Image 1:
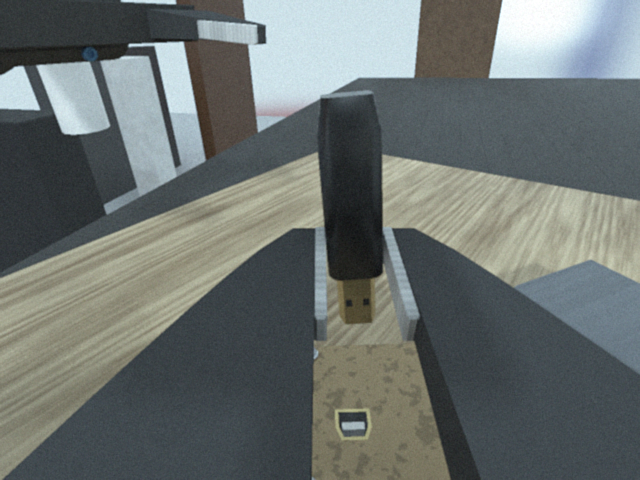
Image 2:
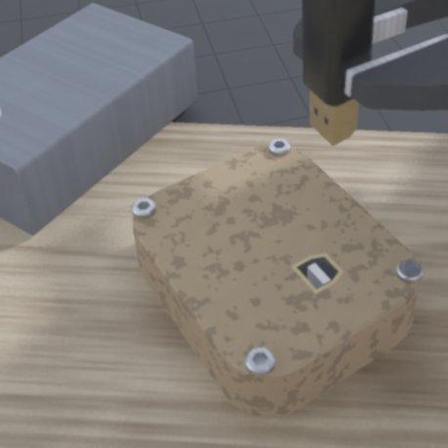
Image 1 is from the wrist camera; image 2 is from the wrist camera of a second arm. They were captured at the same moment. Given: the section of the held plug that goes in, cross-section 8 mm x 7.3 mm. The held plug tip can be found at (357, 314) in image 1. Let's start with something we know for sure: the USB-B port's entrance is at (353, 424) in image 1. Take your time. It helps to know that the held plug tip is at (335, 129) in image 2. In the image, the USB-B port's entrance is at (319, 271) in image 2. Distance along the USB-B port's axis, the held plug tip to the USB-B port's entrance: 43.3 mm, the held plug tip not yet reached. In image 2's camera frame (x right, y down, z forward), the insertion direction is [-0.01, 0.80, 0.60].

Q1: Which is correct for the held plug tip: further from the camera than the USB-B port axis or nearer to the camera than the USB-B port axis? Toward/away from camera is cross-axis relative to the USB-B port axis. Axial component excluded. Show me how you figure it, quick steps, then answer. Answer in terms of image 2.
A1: Image 2: tip at (335, 129), USB-B port at (319, 271)
Image 1: tip at (357, 314), USB-B port at (353, 424)
Let g be the gap along the axis, d the offset away from image 2's camera, and s the offset to the right in image 2
s ≈ 2.1 mm
In image 2 it looks 29.2 mm out along the axis: 0.64 g + 0.76 d - 0.01 s = 29.2
In image 1 it looks 21.9 mm out along the axis: 0.56 g - 0.45 d - 0.69 s = 21.9
Solving: g = 43.3 mm, d = 2.0 mm
Final answer: further
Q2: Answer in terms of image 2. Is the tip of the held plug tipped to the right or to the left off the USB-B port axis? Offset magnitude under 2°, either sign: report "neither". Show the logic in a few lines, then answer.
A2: Tip at (335, 129)
30 mm back along its center line: (337, 11)
If it were straight, that would be at (341, 4)
The difference has a component of 3.6 px to the left
At about 5.42 px/mm, that's 3.6 / 5.42 = 0.7 mm
Its back end leans asin(0.7 / 30) = 1° that way, so its tip points to the right
Final answer: neither
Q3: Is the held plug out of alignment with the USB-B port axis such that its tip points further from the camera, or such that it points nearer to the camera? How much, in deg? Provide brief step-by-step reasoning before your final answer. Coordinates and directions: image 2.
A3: Tip at (335, 129)
30 mm back along its center line: (337, 11)
If it were straight, that would be at (341, 4)
The difference has a component of 7.2 px nearer to the camera
At about 2.73 px/mm, that's 7.2 / 2.73 = 2.6 mm
Its back end leans asin(2.6 / 30) = 5° that way, so its tip points further from the camera
Final answer: further, 5°
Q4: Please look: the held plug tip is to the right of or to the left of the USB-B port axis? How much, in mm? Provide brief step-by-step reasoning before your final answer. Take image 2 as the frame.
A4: Tip at (335, 129), USB-B port at (319, 271)
Gap along the axis ≈ 43.3 mm
Pushed straight in, it lands at (327, 266)
Its miss has a component of 8.5 px to the right
Scale that way ≈ 4.11 px/mm
Offset = 8.5 / 4.11 = 2.1 mm
Final answer: right, 2.1 mm
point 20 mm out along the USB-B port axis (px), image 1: (354, 376)
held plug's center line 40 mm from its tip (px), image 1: (347, 129)
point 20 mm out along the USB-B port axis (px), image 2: (321, 212)
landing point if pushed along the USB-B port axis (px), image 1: (354, 432)
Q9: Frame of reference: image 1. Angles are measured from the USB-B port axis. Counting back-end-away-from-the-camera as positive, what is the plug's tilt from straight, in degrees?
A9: 4 degrees
